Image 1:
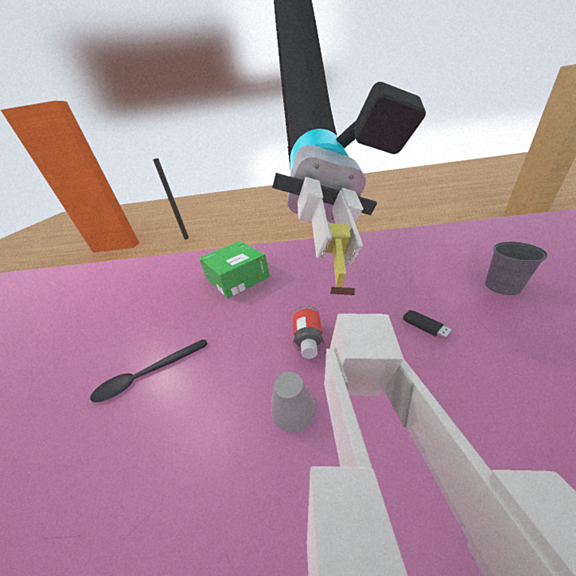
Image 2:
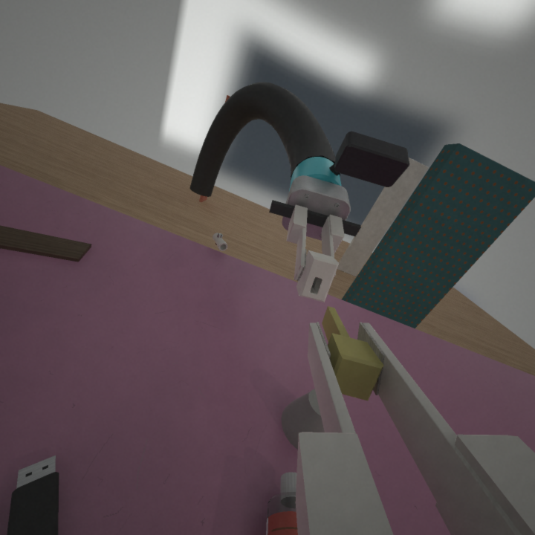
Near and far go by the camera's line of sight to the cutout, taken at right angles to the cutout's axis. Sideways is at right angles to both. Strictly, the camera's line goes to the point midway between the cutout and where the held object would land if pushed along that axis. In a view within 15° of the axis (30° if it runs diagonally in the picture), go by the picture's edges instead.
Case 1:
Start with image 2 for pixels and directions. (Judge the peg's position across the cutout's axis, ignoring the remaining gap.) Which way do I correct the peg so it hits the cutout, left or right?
right

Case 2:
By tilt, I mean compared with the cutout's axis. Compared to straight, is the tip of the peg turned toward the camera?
No

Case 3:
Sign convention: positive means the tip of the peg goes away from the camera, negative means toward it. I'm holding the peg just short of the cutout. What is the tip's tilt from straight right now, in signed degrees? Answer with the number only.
3.2

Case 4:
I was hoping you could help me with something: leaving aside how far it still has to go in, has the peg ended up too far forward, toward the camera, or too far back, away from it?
back

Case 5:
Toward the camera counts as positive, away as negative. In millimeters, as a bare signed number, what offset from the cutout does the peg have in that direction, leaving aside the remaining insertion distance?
-1

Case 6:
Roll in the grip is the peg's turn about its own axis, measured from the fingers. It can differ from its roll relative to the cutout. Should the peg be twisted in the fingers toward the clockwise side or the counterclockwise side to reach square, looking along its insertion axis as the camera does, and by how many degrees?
the counterclockwise side, 14.4 degrees

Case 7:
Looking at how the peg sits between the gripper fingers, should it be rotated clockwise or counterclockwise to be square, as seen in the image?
Counterclockwise
